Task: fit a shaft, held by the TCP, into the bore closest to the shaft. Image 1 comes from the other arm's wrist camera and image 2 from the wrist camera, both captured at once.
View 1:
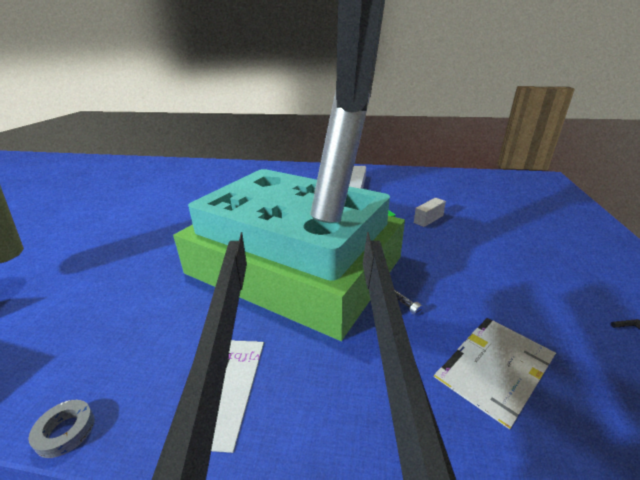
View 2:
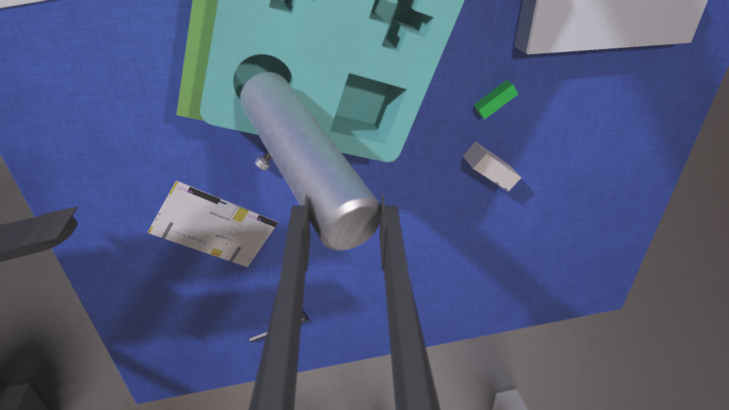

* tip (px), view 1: [325, 219]
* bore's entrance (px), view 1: [321, 225]
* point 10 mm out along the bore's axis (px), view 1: [321, 215]
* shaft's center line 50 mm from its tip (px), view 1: [338, 158]
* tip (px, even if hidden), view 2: [264, 94]
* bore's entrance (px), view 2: [263, 83]
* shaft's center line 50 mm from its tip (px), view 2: [301, 149]
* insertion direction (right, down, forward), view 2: [-0.21, -0.56, 0.80]
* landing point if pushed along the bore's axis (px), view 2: [263, 89]
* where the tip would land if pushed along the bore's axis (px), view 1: [325, 226]
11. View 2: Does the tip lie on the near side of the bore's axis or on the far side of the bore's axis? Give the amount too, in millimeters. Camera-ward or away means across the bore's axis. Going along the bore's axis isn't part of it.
far side, 3.2 mm
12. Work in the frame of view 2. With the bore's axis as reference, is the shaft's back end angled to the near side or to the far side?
far side
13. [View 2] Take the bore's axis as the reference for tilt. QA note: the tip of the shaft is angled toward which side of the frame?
Left
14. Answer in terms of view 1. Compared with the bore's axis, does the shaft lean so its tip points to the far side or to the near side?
near side
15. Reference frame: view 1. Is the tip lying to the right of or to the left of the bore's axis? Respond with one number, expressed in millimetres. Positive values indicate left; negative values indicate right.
-3.1
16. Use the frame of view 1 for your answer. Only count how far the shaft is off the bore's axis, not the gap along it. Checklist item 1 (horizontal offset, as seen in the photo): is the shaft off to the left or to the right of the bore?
Right
